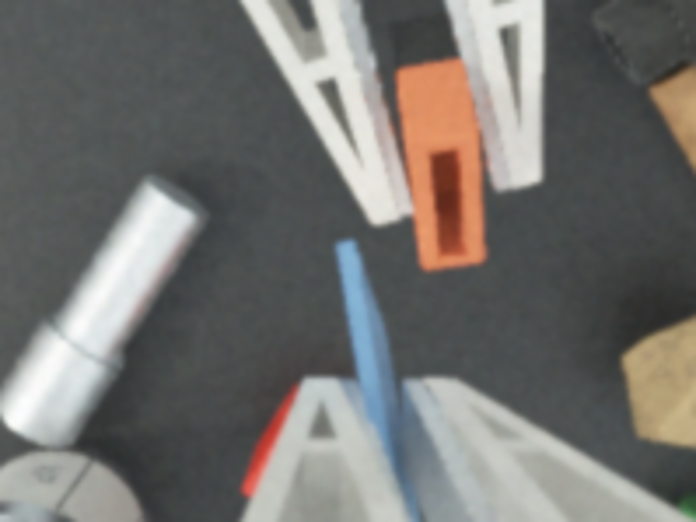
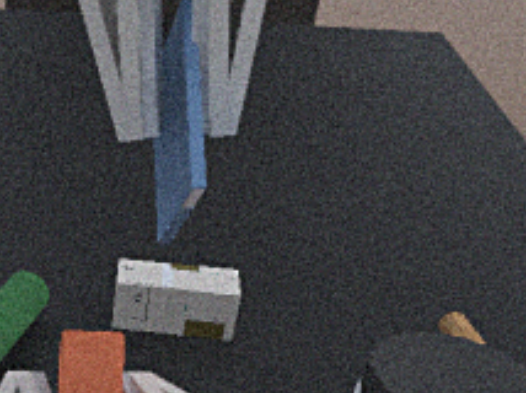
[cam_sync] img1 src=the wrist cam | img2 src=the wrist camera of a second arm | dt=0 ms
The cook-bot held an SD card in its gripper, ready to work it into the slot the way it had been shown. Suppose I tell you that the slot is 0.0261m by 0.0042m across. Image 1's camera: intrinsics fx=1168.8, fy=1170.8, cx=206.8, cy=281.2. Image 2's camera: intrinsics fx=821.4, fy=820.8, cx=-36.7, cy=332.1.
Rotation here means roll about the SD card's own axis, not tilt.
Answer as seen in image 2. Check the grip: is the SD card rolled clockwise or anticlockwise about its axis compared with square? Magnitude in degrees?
Clockwise, 17°
